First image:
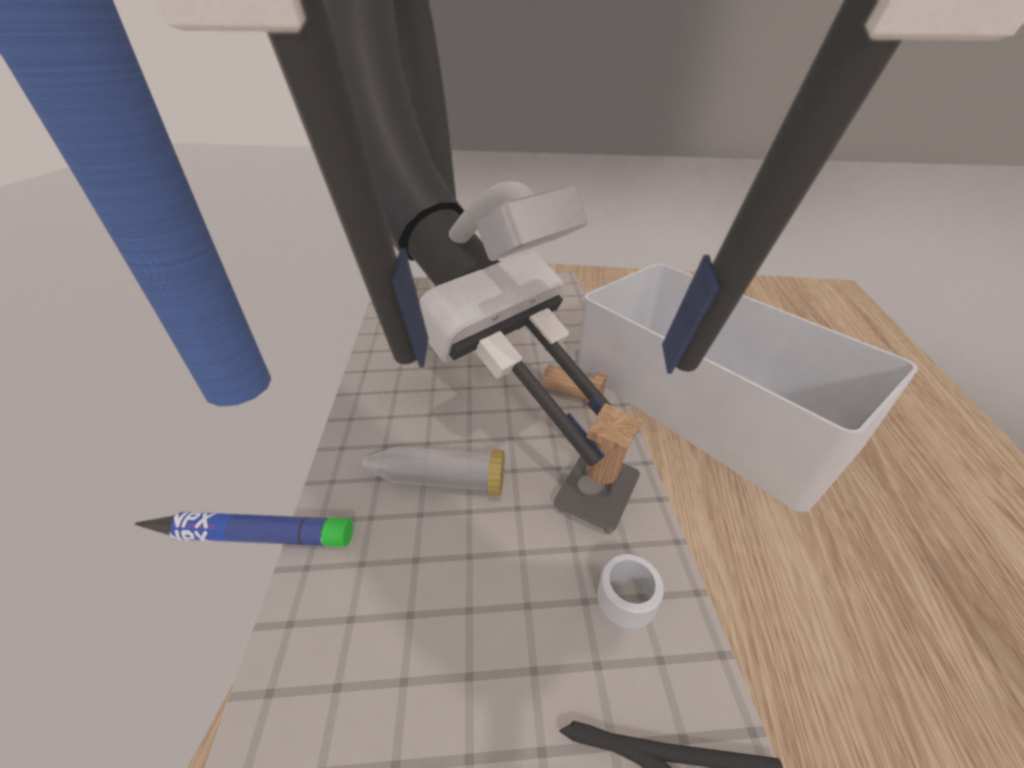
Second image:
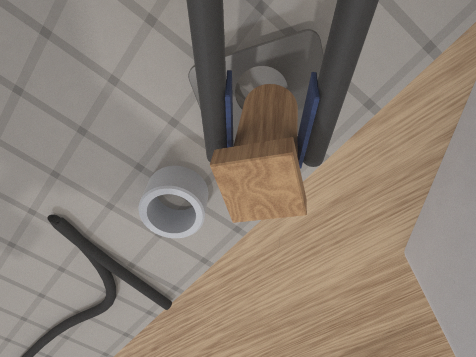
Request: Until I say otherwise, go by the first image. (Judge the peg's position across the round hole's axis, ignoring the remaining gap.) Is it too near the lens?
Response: No

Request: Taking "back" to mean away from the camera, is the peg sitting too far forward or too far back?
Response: too far back

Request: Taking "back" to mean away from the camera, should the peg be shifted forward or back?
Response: forward

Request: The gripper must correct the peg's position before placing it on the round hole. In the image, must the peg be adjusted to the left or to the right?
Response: To the left

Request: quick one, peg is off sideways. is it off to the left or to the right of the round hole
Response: to the right

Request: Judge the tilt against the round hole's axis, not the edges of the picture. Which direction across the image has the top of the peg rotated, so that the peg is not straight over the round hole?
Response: Right

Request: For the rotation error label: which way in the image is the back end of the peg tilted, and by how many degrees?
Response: Right, 3°

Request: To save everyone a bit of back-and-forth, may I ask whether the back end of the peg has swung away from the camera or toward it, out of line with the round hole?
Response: Toward

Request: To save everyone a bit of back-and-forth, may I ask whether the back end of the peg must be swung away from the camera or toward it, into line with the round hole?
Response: Away

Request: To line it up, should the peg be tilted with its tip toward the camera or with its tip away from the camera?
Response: Tilt it 9° with its tip toward the camera.
